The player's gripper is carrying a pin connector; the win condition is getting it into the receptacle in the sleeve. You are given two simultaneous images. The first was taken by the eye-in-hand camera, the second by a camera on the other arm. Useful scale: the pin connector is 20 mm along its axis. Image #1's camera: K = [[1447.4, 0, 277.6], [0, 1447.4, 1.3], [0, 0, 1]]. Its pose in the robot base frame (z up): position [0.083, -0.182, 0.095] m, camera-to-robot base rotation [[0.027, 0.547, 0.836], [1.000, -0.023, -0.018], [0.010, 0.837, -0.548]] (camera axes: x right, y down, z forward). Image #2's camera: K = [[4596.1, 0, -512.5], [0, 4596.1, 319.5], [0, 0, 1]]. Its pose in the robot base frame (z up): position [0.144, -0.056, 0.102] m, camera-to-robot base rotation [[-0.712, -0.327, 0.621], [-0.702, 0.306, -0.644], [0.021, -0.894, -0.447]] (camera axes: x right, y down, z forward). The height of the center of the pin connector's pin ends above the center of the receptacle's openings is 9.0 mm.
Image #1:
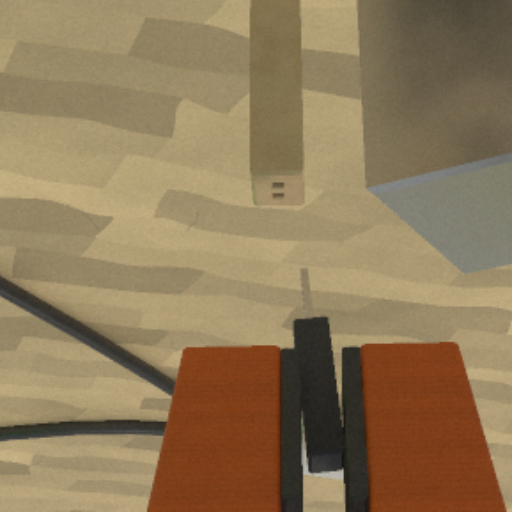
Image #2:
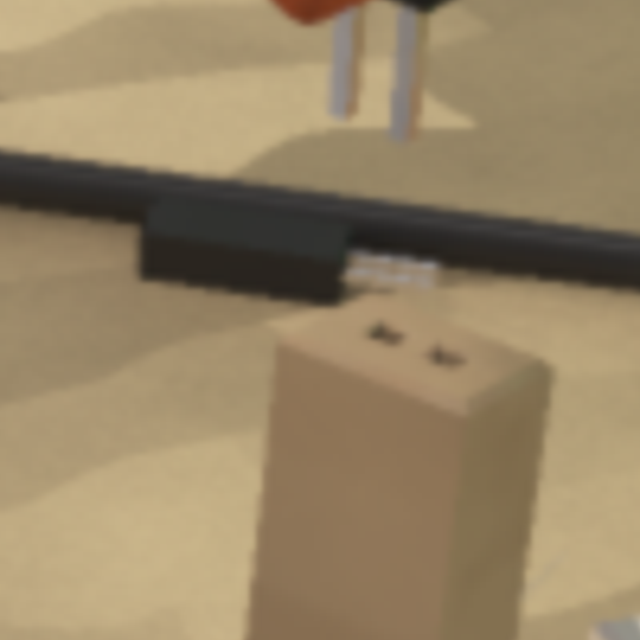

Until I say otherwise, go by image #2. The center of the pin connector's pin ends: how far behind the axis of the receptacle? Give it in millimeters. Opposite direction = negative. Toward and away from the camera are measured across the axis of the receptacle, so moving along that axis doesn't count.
-1.5

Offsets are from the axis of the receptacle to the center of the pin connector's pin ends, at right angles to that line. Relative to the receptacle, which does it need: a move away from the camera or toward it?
away

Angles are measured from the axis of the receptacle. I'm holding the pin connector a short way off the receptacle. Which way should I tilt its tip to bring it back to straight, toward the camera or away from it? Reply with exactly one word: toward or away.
toward

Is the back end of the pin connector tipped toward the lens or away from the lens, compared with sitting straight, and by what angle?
Toward the lens, 5°
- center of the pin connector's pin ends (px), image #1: (304, 274)
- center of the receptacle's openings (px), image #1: (278, 190)
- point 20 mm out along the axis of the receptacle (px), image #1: (279, 375)
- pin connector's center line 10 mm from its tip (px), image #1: (315, 367)
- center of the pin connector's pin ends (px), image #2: (373, 125)
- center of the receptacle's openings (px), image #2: (416, 344)
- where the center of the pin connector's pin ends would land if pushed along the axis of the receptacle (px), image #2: (346, 355)
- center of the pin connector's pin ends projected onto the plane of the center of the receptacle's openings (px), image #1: (302, 195)
